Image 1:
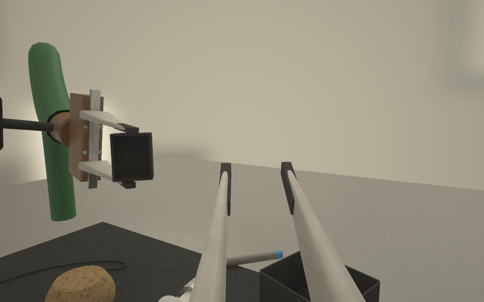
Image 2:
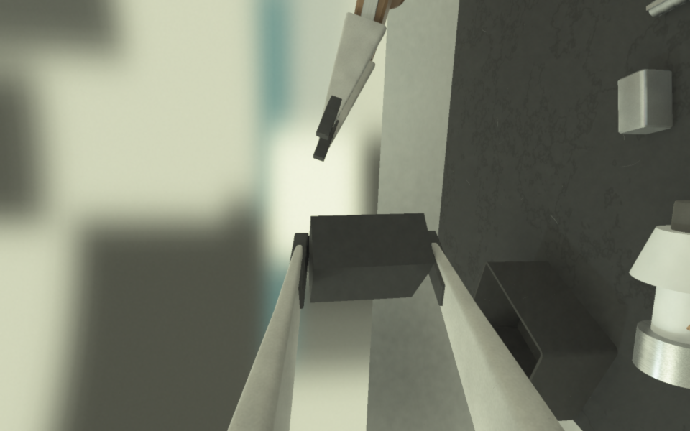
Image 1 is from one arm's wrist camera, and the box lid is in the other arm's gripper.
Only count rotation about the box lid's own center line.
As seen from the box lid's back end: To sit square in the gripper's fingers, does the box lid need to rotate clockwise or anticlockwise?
Anticlockwise

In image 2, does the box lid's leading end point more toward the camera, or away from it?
Away

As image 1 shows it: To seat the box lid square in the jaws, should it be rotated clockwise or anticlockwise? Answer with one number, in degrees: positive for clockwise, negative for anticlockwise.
+6

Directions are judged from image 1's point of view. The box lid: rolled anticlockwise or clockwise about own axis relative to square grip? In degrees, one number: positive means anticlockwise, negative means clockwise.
+6

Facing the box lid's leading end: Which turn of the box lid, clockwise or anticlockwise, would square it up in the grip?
Clockwise

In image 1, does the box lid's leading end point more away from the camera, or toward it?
Toward
